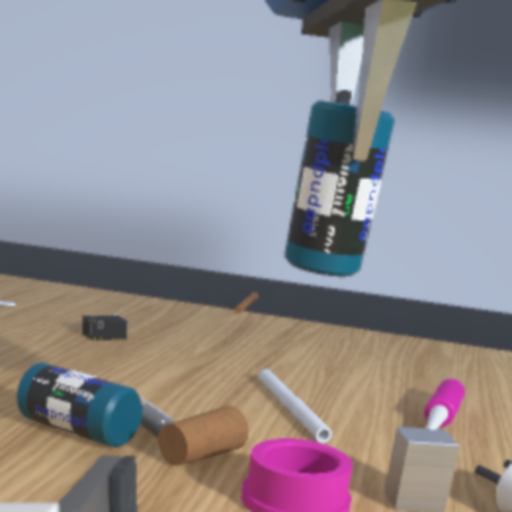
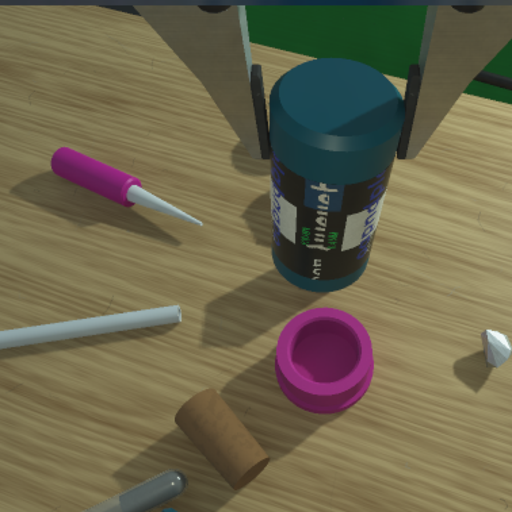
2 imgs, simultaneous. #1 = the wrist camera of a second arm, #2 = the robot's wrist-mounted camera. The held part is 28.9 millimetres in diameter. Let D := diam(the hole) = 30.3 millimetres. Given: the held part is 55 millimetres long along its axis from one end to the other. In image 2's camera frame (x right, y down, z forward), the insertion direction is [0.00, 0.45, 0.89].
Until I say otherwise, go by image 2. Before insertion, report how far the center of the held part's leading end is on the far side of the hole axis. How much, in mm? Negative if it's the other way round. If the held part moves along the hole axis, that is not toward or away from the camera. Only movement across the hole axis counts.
-2.7
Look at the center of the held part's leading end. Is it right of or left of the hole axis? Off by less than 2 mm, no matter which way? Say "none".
none
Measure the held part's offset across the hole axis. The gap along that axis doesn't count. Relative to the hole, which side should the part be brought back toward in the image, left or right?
Right
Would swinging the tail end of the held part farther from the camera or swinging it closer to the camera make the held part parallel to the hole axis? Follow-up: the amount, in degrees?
3° closer
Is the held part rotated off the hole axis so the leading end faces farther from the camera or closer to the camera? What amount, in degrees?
3° closer
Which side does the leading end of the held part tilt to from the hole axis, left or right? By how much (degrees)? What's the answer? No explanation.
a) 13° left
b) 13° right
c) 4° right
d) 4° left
d
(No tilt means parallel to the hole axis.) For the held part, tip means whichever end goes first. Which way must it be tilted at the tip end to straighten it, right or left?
right
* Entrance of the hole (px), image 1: x=301, y=457
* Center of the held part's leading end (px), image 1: x=321, y=267
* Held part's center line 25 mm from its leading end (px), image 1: x=335, y=198
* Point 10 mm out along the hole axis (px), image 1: x=304, y=434
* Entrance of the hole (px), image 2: x=324, y=349
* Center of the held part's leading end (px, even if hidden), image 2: x=319, y=255
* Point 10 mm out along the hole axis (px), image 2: x=324, y=340
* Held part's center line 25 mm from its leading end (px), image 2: x=326, y=197
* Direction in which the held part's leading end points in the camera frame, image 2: [-0.08, 0.49, 0.87]
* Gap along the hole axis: 76.4 mm
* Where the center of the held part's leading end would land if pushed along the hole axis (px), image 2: x=321, y=355
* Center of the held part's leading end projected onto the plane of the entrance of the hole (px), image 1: x=294, y=455
